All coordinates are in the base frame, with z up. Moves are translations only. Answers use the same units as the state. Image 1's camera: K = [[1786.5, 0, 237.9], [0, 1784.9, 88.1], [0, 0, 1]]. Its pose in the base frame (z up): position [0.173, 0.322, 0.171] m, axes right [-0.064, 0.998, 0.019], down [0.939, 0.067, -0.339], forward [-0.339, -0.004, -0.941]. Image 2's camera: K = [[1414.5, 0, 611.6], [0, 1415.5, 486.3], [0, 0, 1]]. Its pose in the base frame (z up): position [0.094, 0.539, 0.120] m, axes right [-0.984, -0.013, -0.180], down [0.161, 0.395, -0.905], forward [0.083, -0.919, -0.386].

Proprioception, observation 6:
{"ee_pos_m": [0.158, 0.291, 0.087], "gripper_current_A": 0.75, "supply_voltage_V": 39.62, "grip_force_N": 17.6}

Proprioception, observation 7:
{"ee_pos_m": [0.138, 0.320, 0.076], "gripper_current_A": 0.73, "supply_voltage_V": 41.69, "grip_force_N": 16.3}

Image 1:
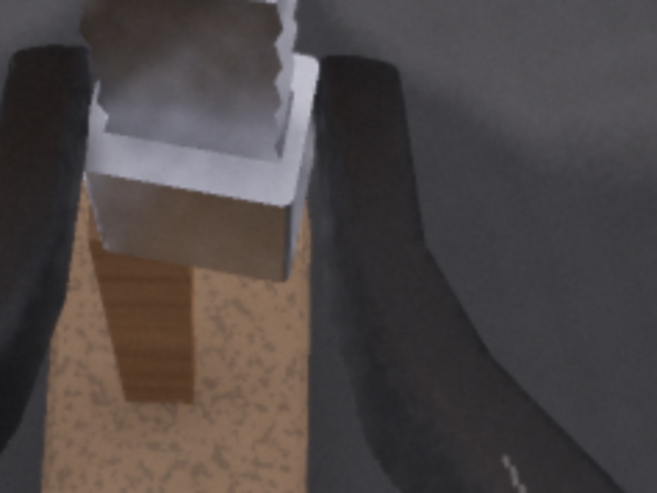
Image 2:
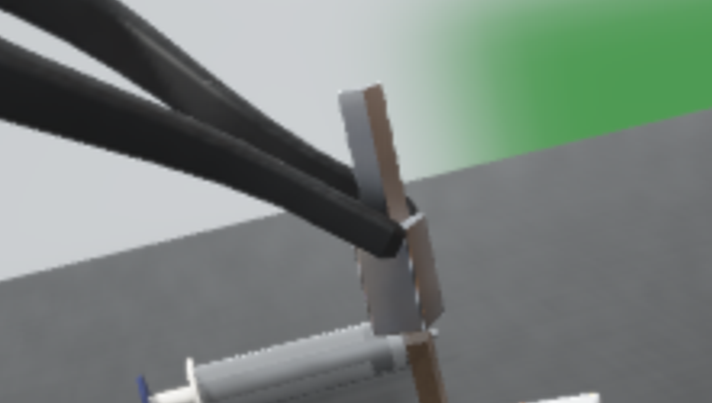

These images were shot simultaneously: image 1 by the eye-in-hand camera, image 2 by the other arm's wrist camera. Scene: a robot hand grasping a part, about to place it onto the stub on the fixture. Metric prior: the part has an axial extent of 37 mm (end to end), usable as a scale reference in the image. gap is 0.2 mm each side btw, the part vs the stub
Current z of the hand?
0.076 m
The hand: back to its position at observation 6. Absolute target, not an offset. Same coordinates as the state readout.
[0.158, 0.291, 0.087]
